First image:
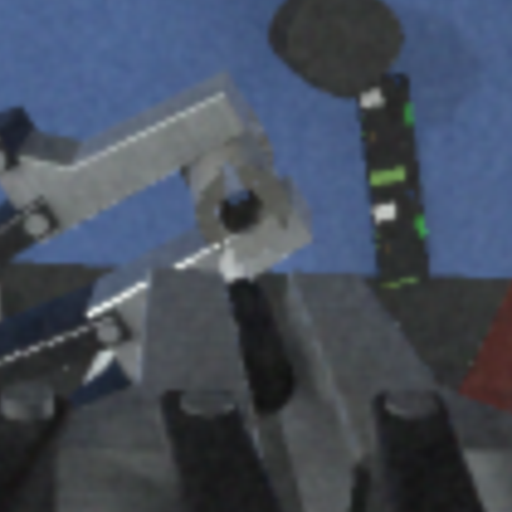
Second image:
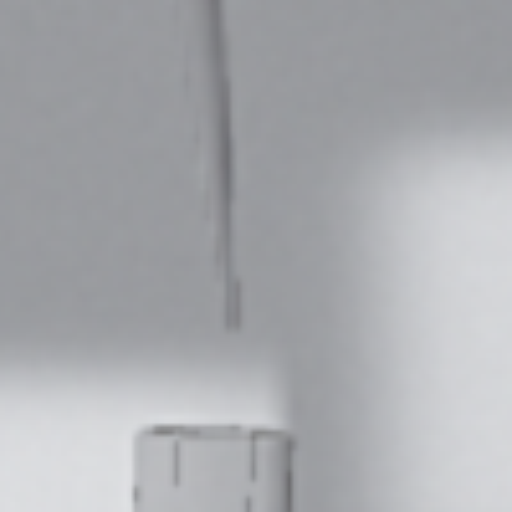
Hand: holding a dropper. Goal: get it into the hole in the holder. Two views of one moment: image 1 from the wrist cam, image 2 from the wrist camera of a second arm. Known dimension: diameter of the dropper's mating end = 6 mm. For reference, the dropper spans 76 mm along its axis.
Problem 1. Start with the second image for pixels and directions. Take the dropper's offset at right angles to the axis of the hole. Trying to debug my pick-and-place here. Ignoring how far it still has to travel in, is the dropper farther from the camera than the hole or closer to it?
Closer
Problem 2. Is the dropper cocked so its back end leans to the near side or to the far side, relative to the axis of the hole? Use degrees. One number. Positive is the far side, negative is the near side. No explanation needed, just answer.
1
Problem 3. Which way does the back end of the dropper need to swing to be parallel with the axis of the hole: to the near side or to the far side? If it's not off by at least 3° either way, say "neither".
neither
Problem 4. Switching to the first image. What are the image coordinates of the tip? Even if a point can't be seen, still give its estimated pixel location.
(227, 249)
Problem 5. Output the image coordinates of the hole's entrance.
(243, 212)
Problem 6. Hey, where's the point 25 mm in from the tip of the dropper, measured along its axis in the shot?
(235, 282)
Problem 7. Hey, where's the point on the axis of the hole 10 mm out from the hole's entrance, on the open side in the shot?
(248, 229)
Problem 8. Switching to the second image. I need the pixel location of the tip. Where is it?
(232, 330)
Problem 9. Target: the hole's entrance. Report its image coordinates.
(214, 431)
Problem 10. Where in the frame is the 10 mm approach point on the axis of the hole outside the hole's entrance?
(217, 336)
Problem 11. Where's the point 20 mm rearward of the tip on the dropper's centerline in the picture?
(213, 136)
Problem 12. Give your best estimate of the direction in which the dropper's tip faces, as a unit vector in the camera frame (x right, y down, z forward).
[0.09, 1.00, 0.03]
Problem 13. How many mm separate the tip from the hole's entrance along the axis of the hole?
10.8 mm
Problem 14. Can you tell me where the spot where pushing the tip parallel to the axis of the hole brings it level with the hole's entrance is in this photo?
(229, 435)
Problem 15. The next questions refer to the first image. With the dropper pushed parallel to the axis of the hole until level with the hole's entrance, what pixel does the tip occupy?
(222, 230)
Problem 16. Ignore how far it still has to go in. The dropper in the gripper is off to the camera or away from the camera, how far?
Away from the camera, 2.2 mm.
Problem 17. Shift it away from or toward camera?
Toward
